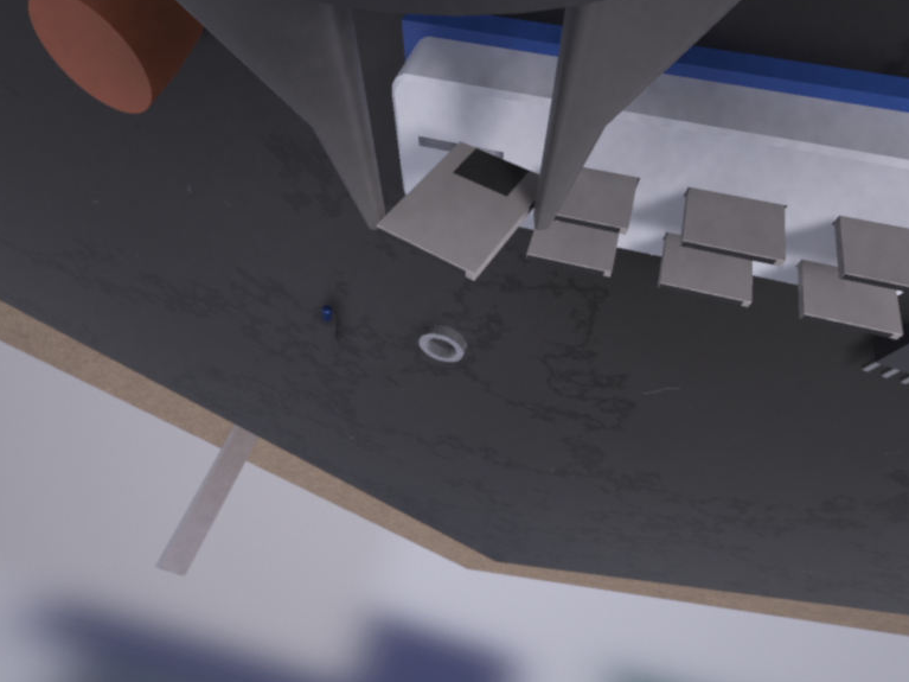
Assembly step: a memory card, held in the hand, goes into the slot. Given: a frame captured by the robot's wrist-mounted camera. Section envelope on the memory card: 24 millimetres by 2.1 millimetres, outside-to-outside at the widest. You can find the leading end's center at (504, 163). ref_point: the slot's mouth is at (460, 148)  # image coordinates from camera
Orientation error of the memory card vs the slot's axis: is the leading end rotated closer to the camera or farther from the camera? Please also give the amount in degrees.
6° closer
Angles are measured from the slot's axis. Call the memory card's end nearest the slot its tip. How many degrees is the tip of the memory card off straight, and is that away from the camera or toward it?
6°, toward the camera
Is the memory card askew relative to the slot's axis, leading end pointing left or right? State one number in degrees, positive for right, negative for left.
16
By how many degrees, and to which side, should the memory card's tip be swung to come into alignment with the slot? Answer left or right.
16 degrees, left
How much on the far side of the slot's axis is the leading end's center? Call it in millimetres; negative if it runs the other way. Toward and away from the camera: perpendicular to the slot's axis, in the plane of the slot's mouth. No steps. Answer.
-20.3
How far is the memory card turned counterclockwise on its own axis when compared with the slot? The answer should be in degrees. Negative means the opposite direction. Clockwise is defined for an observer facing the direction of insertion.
0
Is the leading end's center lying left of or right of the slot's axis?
Right
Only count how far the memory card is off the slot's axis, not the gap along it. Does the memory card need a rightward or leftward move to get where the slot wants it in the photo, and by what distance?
Leftward, 11.6 mm
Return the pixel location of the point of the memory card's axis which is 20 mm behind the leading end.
(456, 216)
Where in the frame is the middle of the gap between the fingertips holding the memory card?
(459, 221)
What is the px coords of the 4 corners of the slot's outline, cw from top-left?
(418, 135), (503, 152), (503, 161), (418, 145)
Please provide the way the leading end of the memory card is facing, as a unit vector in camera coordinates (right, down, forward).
[0.55, -0.75, 0.38]
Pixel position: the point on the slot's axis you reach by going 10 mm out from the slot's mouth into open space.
(450, 171)
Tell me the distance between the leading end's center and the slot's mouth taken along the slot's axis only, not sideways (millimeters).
23.2
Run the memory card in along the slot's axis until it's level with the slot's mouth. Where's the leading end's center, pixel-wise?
(527, 104)
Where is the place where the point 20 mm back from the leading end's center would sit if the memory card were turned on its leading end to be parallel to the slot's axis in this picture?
(481, 224)
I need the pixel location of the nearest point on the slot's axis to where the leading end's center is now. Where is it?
(435, 204)
